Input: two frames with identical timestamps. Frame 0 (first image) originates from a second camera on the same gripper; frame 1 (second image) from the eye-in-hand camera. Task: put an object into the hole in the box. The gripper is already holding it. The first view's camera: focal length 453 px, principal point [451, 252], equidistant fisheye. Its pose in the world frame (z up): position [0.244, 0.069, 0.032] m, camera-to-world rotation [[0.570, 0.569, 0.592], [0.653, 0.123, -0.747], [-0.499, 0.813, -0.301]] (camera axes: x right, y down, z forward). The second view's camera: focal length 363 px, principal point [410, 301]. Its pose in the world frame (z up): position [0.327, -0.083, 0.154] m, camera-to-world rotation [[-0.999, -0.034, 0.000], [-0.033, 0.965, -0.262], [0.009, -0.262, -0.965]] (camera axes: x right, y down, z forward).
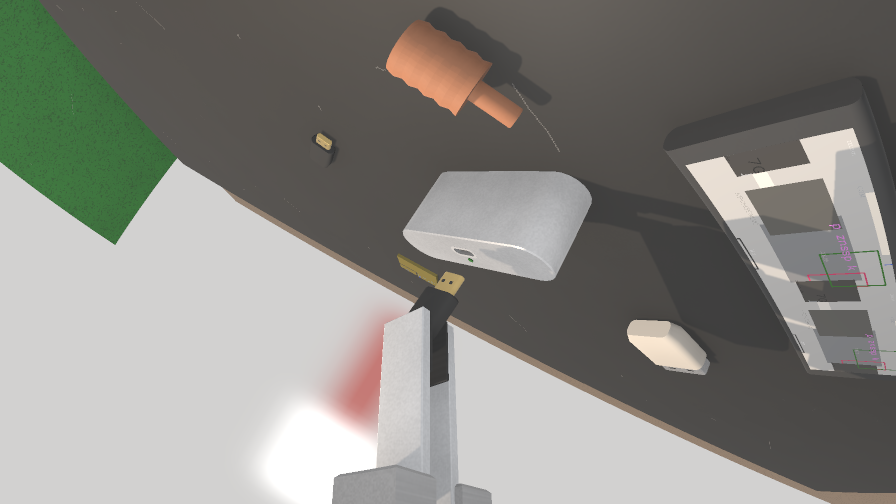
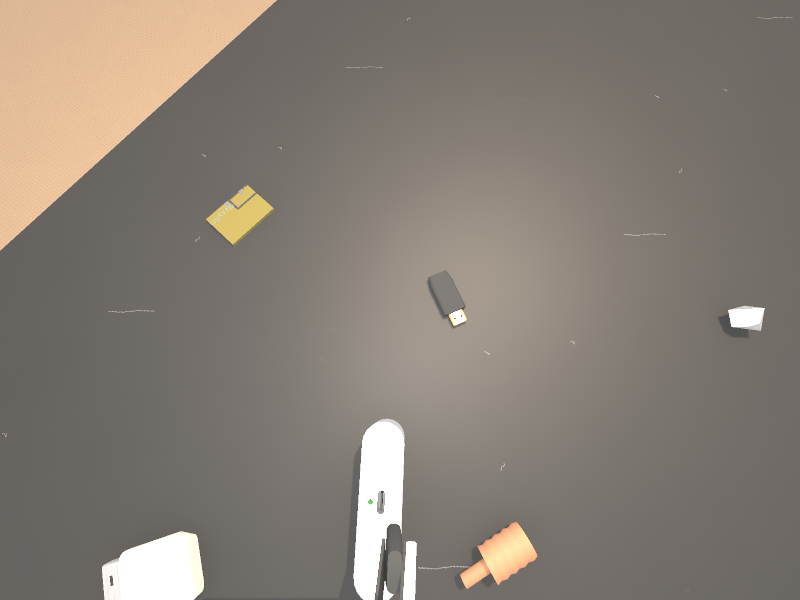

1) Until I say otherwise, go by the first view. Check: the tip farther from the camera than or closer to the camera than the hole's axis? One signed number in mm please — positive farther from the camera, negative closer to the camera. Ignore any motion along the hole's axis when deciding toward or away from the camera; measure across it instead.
-10.7
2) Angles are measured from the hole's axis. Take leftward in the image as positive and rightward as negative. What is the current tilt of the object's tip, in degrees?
-3°
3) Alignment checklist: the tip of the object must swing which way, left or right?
left
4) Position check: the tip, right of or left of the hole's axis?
right
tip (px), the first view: [455, 275]
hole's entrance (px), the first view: [463, 252]
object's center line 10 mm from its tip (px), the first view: [437, 301]
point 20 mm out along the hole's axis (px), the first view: [433, 302]
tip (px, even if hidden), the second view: [392, 536]
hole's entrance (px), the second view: [381, 502]
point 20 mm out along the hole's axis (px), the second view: [377, 517]
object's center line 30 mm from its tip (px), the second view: [394, 571]
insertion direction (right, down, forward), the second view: [-0.01, 0.26, 0.97]
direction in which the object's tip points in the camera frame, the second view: [-0.06, 0.28, 0.96]
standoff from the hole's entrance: 11.3 mm
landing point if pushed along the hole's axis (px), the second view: [393, 527]
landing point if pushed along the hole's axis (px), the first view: [473, 245]
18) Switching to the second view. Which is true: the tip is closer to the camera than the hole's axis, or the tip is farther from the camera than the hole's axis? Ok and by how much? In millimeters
farther, 8.2 mm
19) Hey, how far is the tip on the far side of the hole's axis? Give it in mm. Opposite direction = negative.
+8.2
